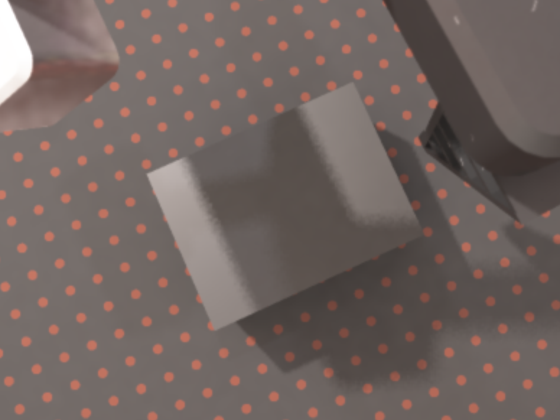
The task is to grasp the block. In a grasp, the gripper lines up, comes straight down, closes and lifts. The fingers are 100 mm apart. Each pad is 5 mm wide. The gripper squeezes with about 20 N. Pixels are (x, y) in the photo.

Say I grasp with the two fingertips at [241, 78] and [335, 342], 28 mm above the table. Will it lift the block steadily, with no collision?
Yes.
